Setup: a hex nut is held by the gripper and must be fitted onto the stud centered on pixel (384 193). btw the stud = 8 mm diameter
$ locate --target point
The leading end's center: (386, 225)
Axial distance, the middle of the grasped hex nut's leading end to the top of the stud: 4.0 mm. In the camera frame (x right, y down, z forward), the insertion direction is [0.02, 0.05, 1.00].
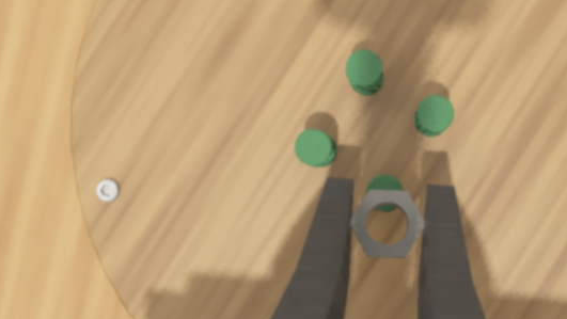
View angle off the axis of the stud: 1 deg
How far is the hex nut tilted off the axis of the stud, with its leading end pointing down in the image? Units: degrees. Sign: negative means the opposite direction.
7
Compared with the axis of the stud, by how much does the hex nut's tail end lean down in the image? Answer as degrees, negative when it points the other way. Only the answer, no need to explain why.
-7
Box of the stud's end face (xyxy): [366, 175, 403, 211]
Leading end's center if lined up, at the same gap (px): (384, 193)
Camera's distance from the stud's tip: 17.0 cm
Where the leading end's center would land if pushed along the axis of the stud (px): (386, 224)
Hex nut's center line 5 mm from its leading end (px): (387, 223)
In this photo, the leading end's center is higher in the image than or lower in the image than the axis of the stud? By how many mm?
Lower, 6.4 mm
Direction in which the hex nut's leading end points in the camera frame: [-0.01, 0.17, 0.99]
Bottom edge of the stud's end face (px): (384, 212)
